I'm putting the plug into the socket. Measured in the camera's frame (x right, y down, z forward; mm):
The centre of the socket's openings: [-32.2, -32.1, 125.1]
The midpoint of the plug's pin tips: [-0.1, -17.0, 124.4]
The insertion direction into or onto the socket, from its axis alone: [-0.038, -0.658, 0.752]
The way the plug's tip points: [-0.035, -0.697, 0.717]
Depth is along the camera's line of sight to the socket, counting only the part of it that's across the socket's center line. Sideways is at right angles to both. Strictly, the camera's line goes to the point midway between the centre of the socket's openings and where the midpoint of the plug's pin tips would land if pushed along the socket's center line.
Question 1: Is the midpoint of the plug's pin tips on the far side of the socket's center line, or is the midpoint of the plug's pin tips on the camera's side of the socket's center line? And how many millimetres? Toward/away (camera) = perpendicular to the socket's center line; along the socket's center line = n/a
4.9 mm to the far side
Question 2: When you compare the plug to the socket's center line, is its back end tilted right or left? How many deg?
0 degrees
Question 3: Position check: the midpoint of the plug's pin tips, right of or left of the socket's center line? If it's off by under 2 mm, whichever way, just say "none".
right
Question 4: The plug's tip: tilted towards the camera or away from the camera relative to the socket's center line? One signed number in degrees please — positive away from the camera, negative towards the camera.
-3
